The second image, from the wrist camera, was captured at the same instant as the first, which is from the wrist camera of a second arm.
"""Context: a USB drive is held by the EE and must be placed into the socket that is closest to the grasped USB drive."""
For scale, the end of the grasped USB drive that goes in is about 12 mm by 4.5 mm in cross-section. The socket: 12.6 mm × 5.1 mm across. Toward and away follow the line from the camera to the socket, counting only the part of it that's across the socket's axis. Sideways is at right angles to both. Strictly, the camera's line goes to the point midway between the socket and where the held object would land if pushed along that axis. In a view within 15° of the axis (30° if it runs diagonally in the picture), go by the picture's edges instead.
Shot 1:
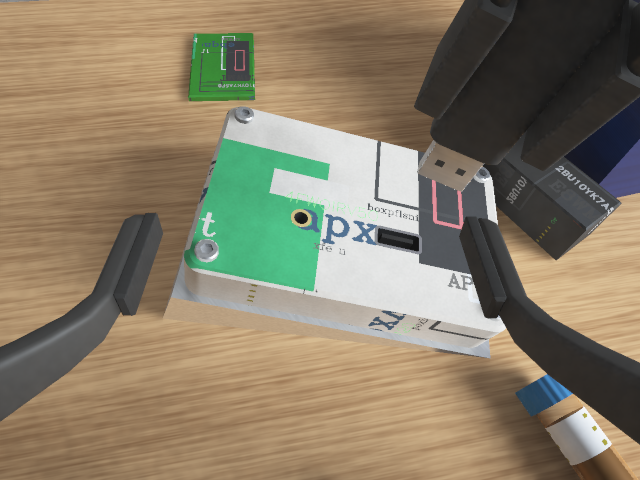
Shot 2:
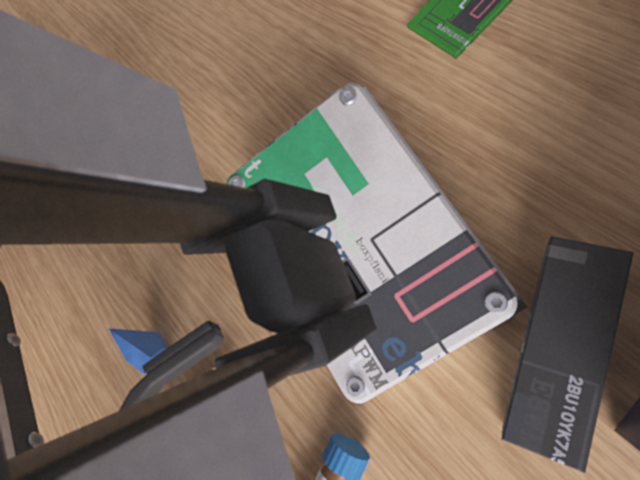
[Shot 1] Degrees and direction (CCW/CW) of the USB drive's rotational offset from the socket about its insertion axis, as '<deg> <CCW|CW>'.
12 CW
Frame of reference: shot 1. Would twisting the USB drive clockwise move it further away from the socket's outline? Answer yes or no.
Yes
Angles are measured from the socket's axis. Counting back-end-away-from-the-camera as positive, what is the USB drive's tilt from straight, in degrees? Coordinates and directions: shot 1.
3 degrees
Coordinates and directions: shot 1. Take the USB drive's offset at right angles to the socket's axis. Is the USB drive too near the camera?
No
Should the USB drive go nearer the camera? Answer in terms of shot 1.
Yes
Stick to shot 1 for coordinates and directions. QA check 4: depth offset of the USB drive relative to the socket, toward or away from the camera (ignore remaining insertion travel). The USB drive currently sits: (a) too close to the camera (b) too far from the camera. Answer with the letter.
b
